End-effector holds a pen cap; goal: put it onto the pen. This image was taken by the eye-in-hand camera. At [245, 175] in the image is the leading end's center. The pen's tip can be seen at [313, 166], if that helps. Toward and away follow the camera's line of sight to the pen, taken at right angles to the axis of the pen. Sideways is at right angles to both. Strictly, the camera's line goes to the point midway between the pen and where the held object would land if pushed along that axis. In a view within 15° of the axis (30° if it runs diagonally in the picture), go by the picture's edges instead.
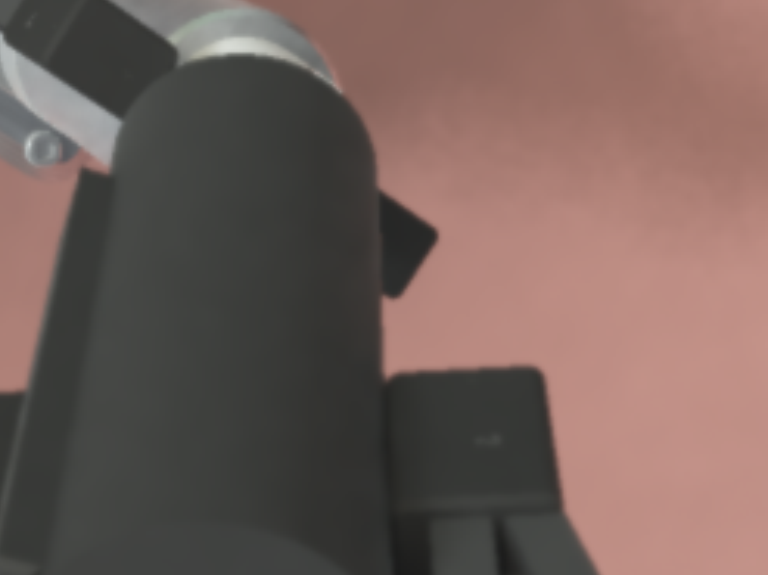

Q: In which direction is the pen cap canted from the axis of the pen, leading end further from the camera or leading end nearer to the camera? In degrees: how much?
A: 11 degrees further

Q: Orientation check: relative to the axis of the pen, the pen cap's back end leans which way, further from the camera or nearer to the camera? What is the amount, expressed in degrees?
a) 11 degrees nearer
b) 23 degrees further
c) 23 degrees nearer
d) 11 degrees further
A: a

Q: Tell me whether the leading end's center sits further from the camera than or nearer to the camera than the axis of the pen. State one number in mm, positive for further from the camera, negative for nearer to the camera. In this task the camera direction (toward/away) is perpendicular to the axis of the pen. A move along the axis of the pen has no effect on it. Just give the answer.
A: -9.1

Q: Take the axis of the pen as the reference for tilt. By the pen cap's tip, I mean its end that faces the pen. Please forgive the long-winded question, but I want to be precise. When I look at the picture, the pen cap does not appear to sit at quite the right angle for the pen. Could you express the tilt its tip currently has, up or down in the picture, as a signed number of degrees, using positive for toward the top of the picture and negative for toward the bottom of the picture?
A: +24°
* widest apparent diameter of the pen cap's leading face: 266 px
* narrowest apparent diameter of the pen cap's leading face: 237 px
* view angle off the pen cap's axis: 27 degrees
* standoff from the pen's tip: 10.2 mm
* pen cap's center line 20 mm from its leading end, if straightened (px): [343, 237]
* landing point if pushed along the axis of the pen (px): [202, 148]
